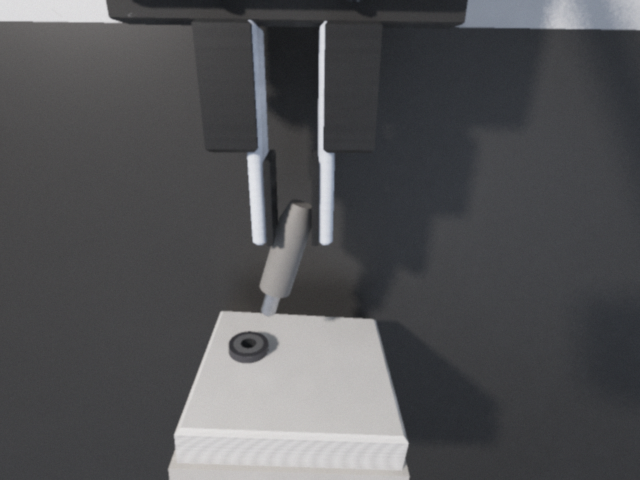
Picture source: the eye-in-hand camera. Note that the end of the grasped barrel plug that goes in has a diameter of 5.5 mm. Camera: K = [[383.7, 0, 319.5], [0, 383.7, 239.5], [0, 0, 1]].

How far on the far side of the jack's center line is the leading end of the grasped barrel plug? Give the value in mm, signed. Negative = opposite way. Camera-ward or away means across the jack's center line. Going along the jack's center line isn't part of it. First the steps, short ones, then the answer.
Tip at x=267, y=313, jack at x=248, y=343
Gap along the axis ≈ 17.5 mm
Pushed straight in, it lands at x=266, y=350
Its miss has a component of 7.9 px towards the camera
Scale that way ≈ 1.65 px/mm
Offset = 7.9 / 1.65 = 4.8 mm
Final answer: -4.8
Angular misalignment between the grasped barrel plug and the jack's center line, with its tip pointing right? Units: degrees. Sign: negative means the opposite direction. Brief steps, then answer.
Tip at x=267, y=313
30 mm back along its center line: x=289, y=243
If it were straight, that would be at x=269, y=239
The difference has a component of 19.5 px right
At about 2.91 px/mm, that's 19.5 / 2.91 = 6.7 mm
Its rear end leans asin(6.7 / 30) = 13° that way, so its tip points left
Final answer: -13
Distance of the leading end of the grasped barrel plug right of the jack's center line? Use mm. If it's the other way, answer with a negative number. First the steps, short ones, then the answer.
Tip at x=267, y=313, jack at x=248, y=343
Gap along the axis ≈ 17.5 mm
Pushed straight in, it lands at x=266, y=350
Its miss has a component of 17.9 px right
Scale that way ≈ 2.55 px/mm
Offset = 17.9 / 2.55 = 7.0 mm
Final answer: 7.0
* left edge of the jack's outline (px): x=240, y=343
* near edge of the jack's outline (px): x=248, y=348
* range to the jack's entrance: 16.2 cm
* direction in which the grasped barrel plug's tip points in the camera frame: [-0.30, 0.88, 0.37]
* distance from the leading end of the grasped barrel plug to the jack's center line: 8.5 mm
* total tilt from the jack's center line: 13°
